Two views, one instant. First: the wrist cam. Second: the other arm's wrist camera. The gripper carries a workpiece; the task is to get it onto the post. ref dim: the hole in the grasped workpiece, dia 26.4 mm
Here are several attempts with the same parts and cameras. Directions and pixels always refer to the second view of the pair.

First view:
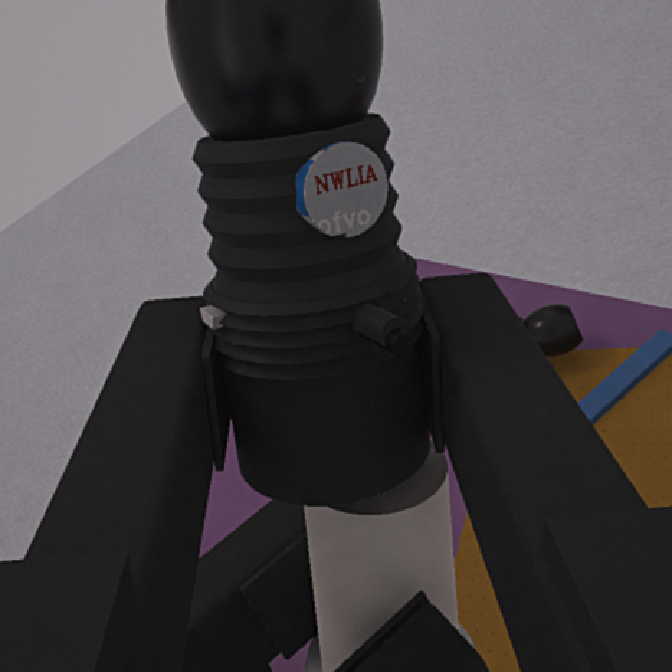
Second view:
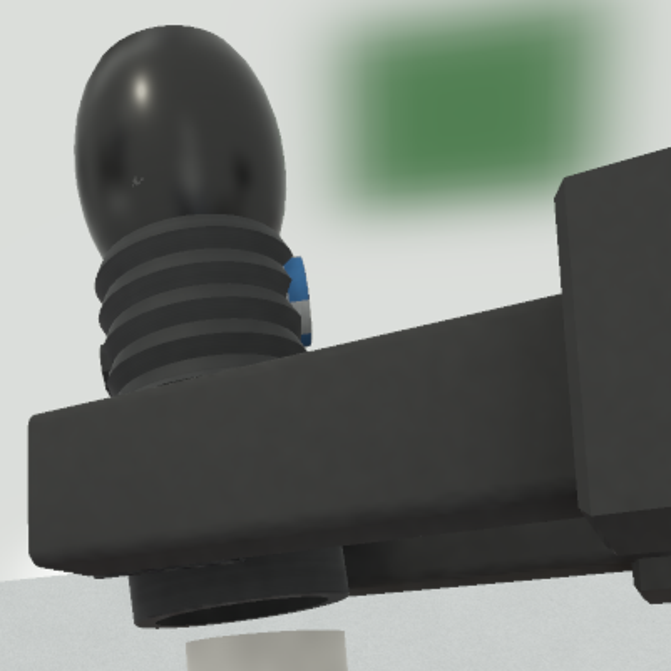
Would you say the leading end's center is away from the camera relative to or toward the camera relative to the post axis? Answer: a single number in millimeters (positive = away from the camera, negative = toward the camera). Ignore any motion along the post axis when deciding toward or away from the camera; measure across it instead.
-5.5
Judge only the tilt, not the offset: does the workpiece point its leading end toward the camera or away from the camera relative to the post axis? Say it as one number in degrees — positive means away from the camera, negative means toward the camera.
0
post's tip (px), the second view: [264, 638]

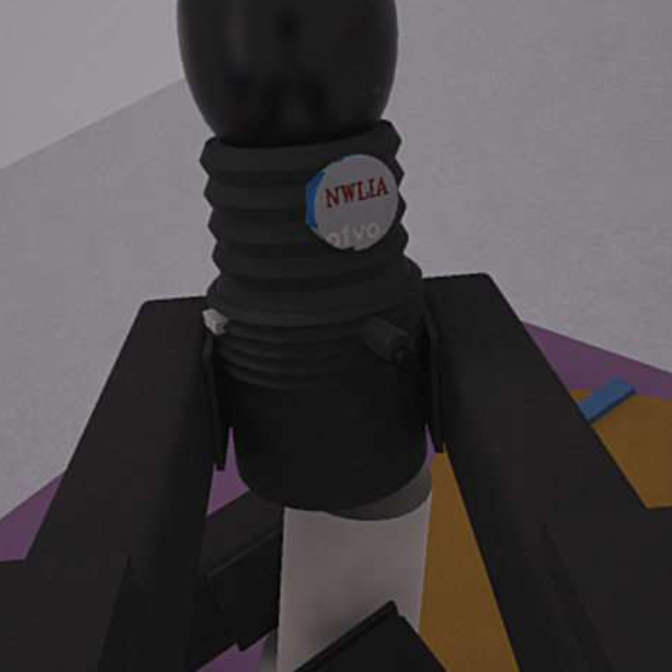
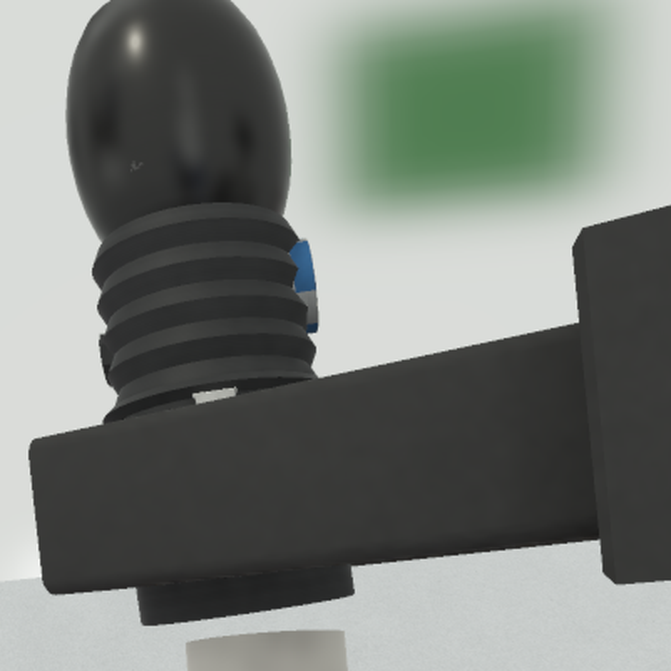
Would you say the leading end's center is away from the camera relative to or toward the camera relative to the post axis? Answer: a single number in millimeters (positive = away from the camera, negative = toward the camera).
-4.5
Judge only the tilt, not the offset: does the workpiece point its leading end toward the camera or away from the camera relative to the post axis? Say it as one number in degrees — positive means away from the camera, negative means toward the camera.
8
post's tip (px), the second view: [264, 638]

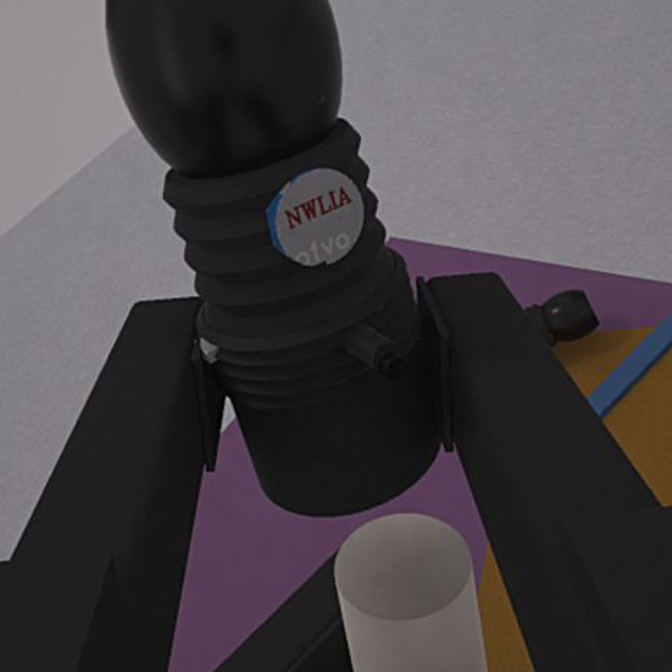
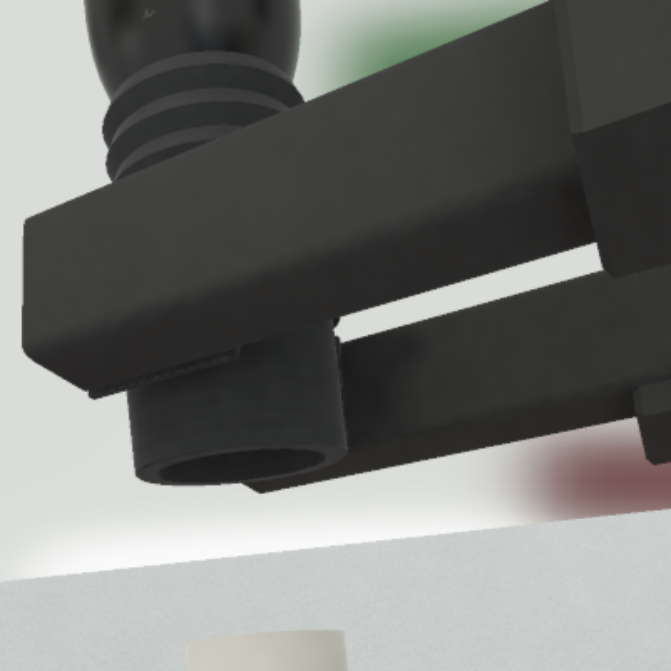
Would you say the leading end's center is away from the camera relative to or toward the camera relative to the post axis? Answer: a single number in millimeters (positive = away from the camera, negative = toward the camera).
-5.5
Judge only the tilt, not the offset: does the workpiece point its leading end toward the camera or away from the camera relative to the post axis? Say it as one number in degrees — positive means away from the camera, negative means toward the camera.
5
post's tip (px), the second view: [264, 638]

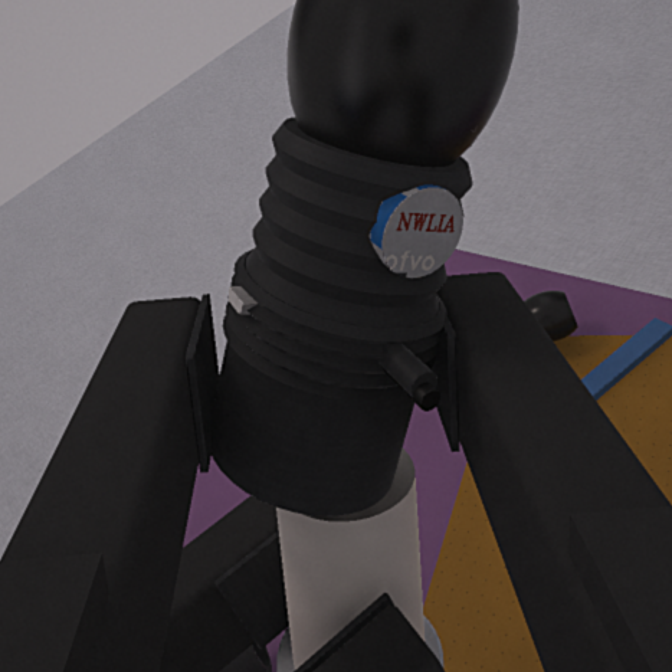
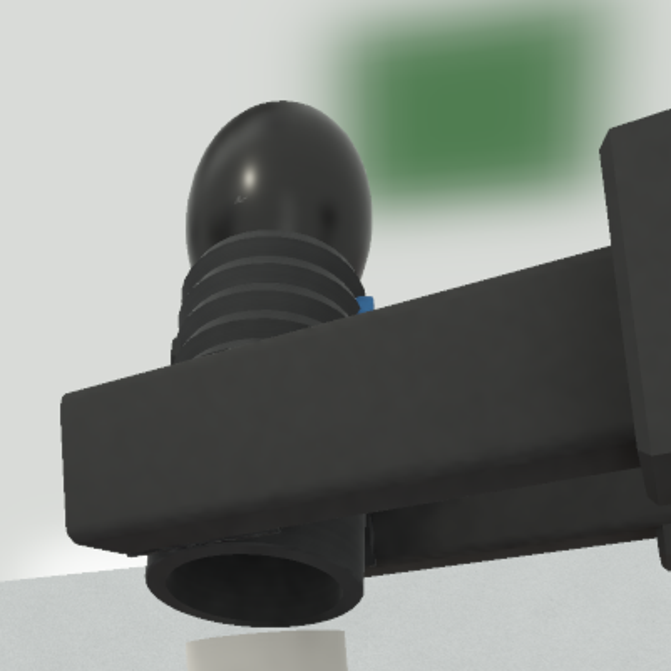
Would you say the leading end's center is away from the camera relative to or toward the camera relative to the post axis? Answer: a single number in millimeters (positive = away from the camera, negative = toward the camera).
-7.3
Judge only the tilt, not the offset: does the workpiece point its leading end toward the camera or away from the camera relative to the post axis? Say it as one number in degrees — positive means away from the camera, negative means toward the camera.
-15
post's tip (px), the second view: [264, 638]

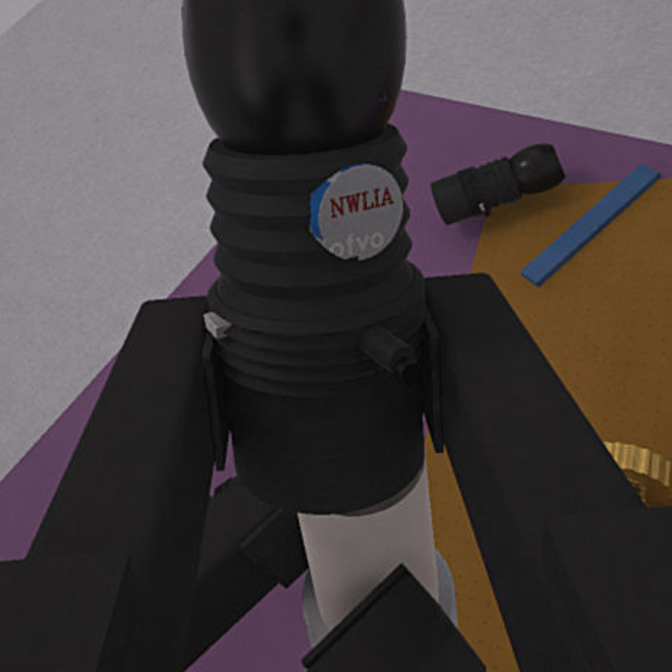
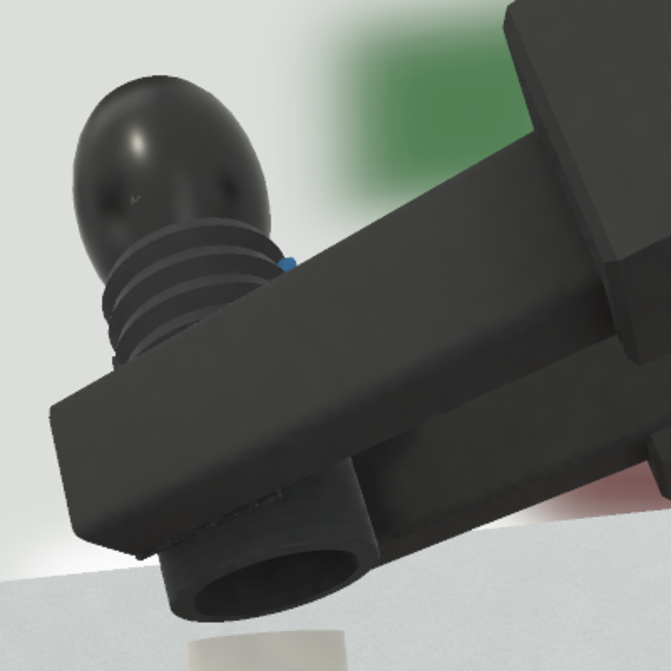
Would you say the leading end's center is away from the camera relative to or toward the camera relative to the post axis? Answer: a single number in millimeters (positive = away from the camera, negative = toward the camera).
-5.9
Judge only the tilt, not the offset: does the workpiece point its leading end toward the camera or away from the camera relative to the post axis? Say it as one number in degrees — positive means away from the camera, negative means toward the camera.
-10
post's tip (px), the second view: [264, 638]
